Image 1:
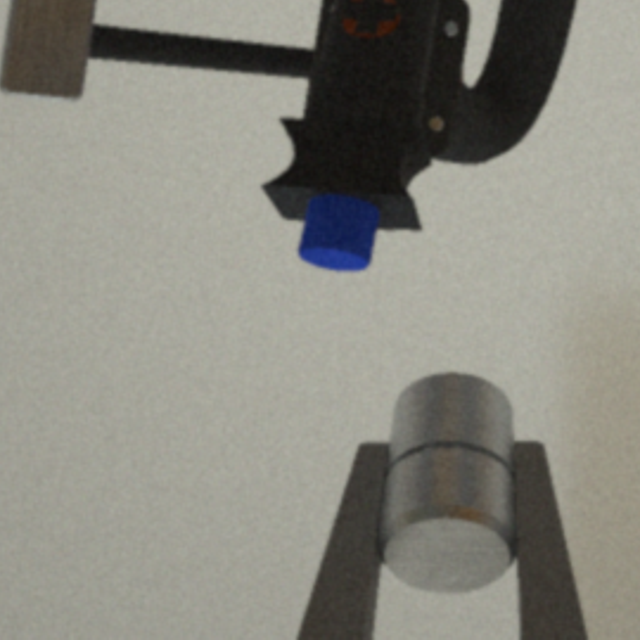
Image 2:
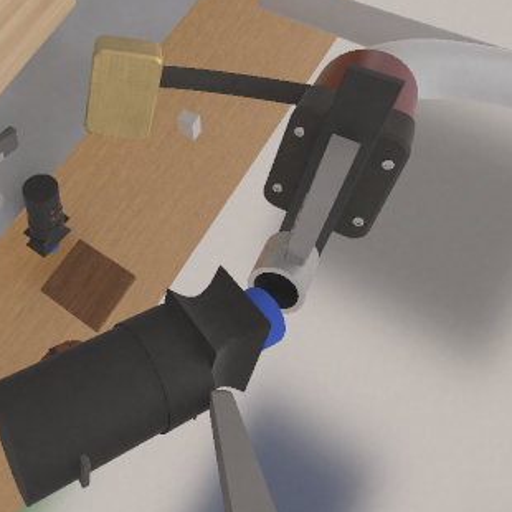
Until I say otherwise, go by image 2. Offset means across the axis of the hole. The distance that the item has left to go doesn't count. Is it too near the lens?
Yes

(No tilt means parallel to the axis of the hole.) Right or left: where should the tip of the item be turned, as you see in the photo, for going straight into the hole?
left

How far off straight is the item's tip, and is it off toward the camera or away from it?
7°, toward the camera

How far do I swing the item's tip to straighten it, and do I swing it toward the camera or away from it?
7°, away from the camera

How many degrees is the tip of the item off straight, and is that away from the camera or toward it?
7°, toward the camera
